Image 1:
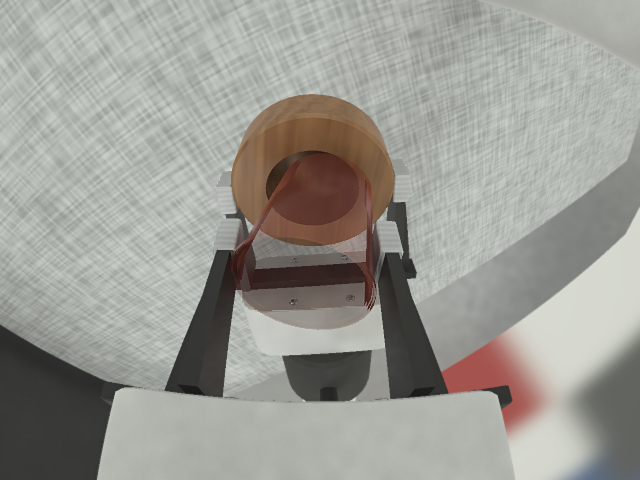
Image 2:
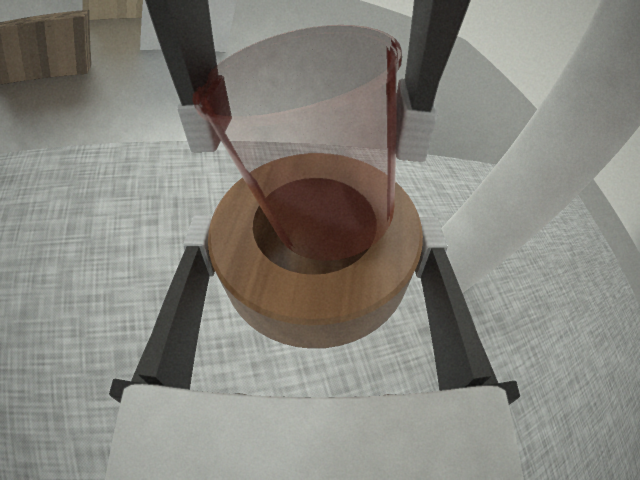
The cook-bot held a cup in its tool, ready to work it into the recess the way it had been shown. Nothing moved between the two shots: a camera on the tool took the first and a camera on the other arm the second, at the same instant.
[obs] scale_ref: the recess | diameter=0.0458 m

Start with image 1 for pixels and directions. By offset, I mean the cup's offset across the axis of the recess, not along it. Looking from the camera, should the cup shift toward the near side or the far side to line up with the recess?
Far side
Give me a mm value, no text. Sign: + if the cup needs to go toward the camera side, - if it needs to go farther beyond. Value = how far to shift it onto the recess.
-2
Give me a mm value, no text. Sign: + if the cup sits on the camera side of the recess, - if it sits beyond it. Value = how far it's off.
2
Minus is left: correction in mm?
-7 mm
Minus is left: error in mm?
7 mm
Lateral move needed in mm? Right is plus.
-7 mm
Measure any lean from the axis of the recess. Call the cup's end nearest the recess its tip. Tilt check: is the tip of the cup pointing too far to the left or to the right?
right
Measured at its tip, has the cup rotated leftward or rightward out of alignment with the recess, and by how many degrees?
Rightward, 11°
